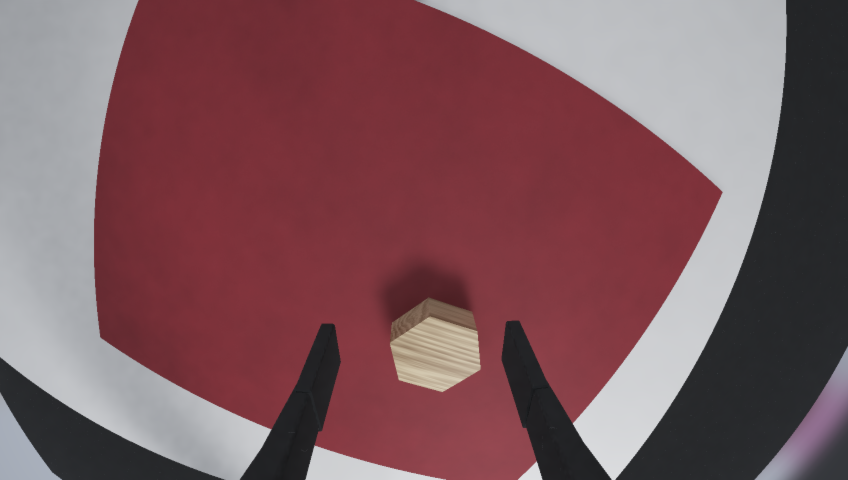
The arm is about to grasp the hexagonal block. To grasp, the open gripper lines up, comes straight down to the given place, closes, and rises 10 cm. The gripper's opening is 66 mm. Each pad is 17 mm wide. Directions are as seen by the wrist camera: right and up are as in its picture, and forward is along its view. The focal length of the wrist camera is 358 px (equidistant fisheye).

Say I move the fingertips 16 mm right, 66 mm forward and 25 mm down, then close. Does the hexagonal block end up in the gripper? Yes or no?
No
